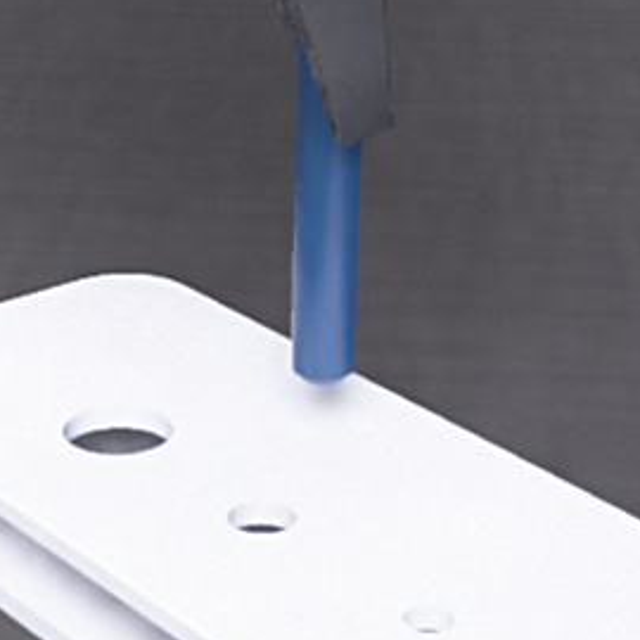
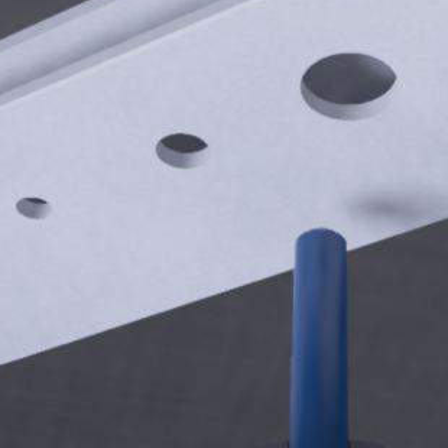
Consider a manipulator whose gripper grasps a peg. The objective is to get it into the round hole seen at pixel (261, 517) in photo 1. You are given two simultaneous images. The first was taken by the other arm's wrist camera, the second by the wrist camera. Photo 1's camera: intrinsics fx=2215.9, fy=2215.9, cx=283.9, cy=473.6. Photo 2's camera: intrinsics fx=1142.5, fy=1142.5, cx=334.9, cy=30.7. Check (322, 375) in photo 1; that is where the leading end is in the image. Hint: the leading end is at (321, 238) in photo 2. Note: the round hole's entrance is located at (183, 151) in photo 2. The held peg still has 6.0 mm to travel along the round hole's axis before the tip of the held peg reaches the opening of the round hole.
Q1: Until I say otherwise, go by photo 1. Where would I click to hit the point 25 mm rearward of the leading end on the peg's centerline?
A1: (329, 128)
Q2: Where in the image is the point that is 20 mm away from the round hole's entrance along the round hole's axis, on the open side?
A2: (264, 315)
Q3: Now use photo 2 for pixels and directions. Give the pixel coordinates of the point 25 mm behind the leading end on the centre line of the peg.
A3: (318, 438)
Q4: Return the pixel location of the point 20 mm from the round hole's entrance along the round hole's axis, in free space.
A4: (164, 298)
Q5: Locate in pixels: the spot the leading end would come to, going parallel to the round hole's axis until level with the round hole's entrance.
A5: (321, 197)
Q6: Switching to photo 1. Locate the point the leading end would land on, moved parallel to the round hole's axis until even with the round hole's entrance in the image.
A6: (321, 431)
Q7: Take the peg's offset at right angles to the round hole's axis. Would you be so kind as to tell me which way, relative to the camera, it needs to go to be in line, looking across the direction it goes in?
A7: Toward the camera
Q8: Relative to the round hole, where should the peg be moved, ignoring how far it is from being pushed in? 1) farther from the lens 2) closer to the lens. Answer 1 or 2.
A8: 2
